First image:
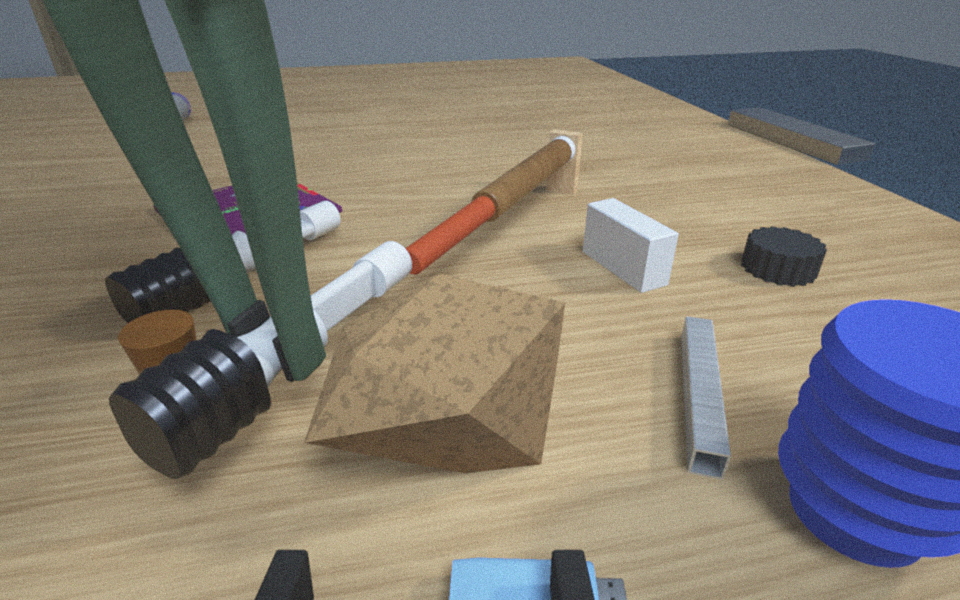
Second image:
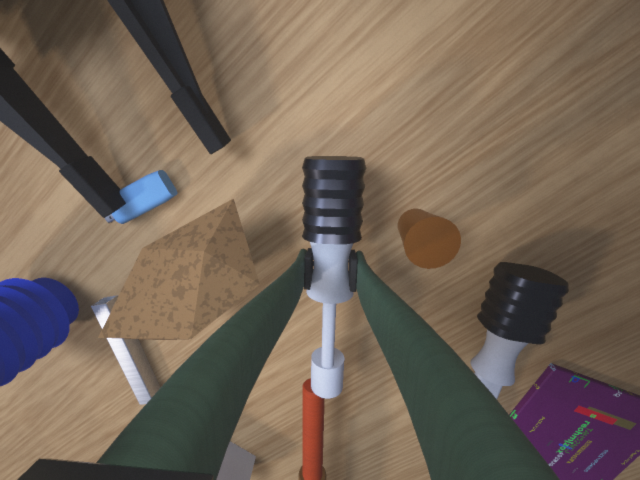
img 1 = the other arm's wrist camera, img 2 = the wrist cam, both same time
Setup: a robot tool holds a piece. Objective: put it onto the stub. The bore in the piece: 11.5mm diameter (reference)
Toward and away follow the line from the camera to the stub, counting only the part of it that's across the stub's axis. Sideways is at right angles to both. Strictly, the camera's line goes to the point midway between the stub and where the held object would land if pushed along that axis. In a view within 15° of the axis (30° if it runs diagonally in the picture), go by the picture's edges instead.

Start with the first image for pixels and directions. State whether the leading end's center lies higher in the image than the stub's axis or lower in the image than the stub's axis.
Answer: higher
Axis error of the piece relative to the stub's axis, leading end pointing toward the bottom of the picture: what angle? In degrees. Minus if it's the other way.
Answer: 0
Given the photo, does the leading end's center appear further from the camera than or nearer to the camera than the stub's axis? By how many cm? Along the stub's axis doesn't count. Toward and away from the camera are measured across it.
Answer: 0.48 cm further
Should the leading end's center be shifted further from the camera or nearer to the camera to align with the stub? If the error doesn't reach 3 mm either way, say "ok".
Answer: nearer
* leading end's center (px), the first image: (395,259)
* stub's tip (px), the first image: (409,262)
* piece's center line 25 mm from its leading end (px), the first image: (355,288)
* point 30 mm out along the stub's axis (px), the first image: (360,298)
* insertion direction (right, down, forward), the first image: [0.47, -0.47, 0.75]
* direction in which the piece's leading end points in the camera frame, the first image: [0.47, -0.47, 0.75]
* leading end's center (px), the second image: (326,385)
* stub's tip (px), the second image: (313,385)
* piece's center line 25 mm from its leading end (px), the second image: (328,342)
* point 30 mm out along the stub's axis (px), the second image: (314,333)
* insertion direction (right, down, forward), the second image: [-0.01, 0.95, 0.32]
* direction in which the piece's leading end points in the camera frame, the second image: [-0.01, 0.95, 0.32]
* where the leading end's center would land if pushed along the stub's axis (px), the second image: (326,386)
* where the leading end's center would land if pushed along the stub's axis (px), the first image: (396,259)
